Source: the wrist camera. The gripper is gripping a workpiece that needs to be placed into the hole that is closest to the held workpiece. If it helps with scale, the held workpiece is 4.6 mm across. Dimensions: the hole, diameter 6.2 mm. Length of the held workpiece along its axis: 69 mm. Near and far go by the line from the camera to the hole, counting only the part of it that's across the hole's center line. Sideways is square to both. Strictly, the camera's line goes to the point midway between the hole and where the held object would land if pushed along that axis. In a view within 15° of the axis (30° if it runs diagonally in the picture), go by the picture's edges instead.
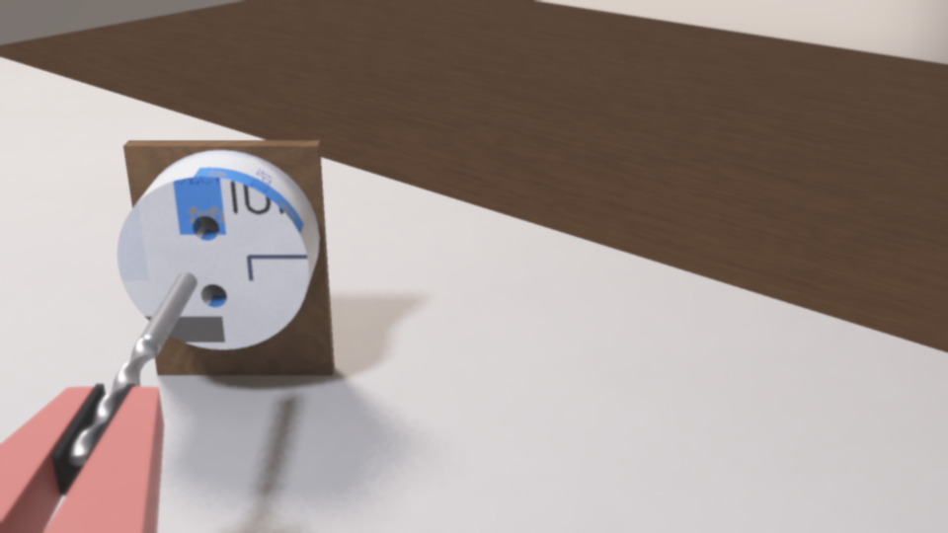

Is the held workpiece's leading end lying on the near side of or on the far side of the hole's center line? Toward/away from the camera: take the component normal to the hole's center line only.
Far side
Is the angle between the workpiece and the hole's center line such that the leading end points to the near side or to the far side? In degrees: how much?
Far side, 2°
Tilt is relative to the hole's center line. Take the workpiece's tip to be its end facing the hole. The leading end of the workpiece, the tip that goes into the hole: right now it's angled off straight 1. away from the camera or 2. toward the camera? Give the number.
1
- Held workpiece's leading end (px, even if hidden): (187, 280)
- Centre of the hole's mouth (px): (206, 228)
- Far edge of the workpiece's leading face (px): (183, 287)
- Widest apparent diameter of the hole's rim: 28 px
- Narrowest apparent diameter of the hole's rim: 24 px
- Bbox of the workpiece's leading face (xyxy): [178, 273, 195, 288]
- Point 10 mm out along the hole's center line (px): (195, 245)
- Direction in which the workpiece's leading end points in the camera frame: [-0.02, -0.39, 0.92]
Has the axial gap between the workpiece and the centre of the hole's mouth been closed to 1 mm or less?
No
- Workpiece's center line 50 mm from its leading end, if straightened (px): (114, 406)
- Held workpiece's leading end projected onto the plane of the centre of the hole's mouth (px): (208, 243)
